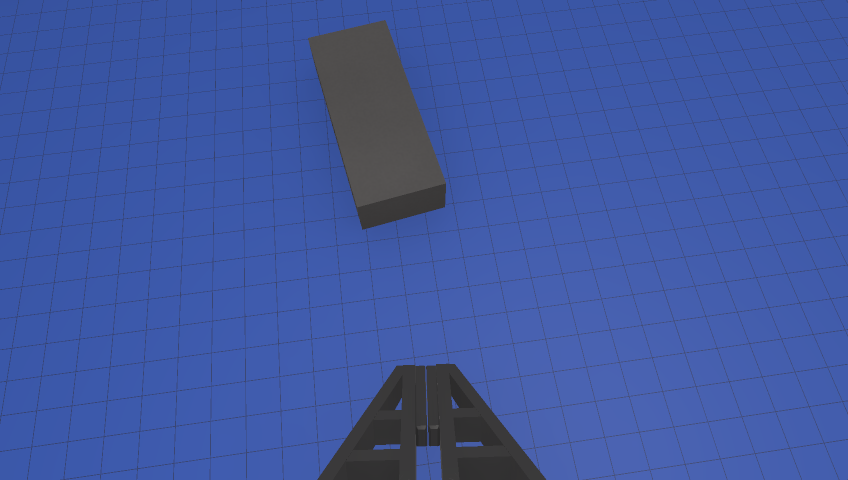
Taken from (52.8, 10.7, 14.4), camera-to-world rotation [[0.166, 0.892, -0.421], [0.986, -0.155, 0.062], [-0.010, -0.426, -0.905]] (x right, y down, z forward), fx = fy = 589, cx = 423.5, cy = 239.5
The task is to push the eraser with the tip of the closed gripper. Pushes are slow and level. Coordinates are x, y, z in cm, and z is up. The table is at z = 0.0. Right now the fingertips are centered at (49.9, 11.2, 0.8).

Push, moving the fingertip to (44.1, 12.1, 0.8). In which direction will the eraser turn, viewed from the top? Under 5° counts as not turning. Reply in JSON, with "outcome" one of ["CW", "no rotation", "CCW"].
{"outcome": "CCW"}
